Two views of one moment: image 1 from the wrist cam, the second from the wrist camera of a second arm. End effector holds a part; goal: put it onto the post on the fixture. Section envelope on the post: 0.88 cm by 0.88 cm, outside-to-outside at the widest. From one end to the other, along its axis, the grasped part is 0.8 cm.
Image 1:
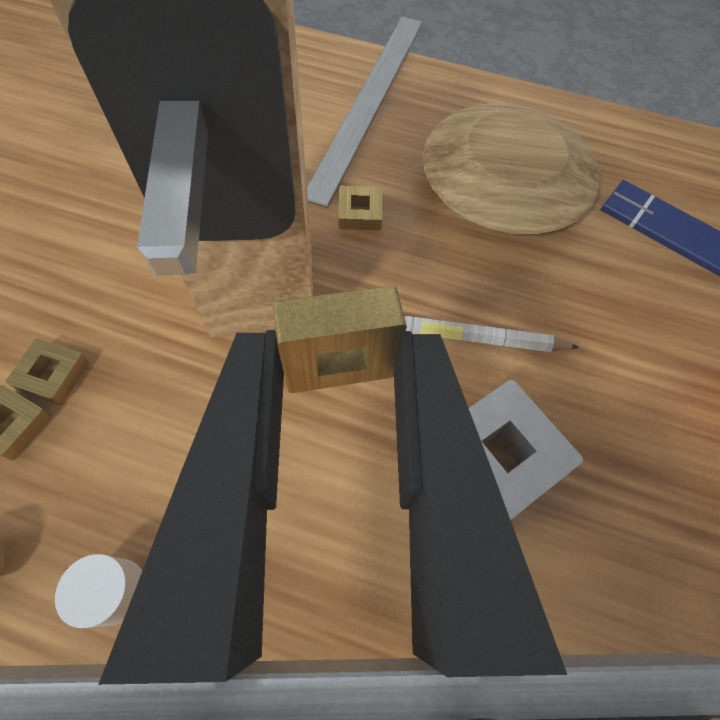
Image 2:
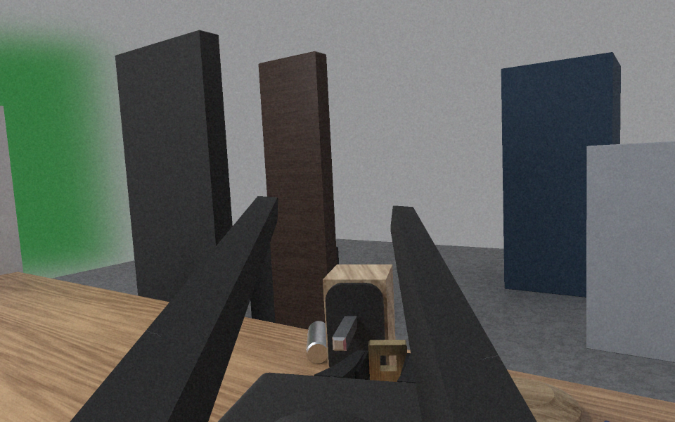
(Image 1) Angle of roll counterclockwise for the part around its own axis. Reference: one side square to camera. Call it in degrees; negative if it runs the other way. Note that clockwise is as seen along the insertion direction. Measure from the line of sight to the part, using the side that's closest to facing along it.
-5

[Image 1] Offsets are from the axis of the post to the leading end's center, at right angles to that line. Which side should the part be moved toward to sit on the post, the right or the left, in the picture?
left

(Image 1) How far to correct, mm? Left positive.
32.3 mm

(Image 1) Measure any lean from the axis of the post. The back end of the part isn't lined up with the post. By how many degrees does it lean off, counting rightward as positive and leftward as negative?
+6°

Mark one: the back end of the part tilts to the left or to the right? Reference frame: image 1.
right
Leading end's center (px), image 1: [335, 324]
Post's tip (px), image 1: [167, 266]
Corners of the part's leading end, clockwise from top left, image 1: [271, 300], [397, 283], [386, 342], [283, 358]
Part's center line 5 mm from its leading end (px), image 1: [339, 347]
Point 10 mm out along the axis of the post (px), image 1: [161, 309]
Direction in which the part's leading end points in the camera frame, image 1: [-0.18, -0.89, 0.43]
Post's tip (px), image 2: [338, 344]
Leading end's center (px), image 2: [388, 357]
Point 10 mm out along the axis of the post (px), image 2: [335, 351]
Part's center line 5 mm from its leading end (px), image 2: [388, 361]
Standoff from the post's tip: 14.1 mm
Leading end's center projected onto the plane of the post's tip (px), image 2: [390, 348]
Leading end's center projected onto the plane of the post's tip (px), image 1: [332, 264]

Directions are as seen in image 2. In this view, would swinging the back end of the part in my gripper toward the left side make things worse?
No

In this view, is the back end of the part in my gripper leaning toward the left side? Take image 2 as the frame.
No

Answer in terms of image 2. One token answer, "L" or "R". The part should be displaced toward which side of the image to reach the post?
L

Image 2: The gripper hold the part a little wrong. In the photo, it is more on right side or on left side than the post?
Right side
